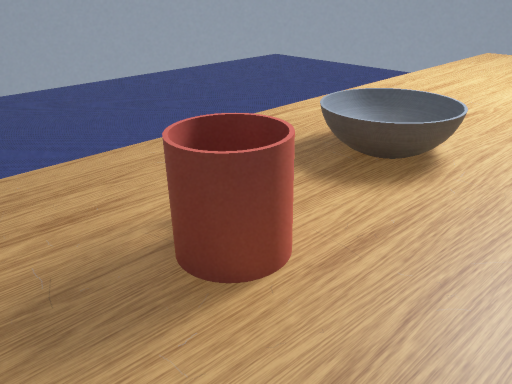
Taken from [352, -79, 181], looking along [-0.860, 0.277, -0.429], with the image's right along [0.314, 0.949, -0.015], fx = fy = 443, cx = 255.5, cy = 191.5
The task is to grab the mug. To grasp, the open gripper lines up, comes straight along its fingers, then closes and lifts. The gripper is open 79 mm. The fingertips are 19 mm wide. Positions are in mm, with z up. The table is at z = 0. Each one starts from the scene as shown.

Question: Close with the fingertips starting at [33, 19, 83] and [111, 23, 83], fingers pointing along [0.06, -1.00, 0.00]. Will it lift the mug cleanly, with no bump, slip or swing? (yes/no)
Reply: no

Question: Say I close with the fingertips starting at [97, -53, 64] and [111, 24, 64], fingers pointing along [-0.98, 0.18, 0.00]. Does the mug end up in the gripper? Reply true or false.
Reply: false

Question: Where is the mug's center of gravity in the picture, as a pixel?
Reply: [228, 198]
